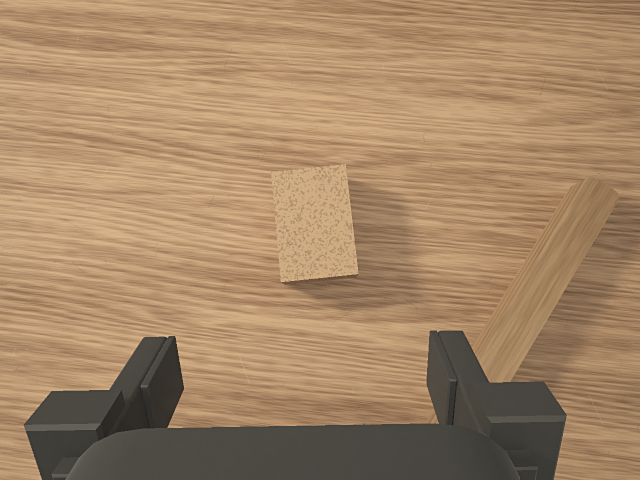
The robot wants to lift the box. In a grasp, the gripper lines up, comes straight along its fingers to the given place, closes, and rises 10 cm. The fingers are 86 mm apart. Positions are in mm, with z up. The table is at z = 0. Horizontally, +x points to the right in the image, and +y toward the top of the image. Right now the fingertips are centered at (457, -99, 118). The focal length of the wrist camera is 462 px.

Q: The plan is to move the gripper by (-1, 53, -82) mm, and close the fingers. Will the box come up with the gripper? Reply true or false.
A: false
